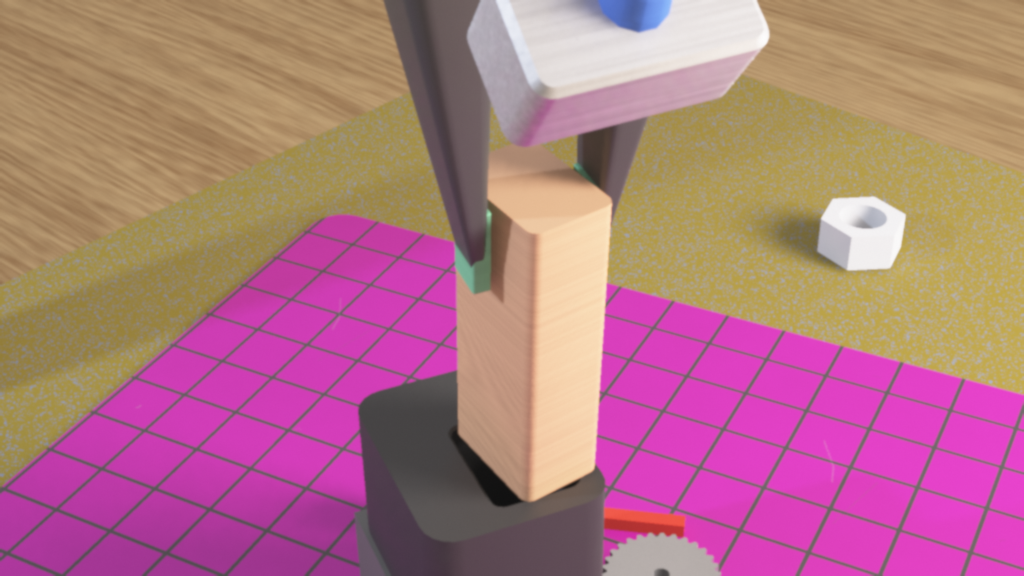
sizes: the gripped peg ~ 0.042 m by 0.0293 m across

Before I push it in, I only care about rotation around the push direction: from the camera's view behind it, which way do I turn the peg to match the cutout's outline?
Clockwise
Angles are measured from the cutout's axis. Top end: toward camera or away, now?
toward
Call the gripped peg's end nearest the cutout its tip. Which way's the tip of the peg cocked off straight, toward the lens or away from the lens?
Away
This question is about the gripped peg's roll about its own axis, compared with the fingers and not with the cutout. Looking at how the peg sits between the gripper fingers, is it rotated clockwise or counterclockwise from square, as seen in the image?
Counterclockwise
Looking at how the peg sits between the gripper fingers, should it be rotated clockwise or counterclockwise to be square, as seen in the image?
Clockwise
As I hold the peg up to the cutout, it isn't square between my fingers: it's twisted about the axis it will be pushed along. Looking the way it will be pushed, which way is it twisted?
Counterclockwise
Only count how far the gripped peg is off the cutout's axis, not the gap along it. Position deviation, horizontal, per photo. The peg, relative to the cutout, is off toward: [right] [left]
Right
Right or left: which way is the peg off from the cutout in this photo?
It's off to the right.
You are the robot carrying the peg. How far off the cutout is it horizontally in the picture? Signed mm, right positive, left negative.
+4.2 mm
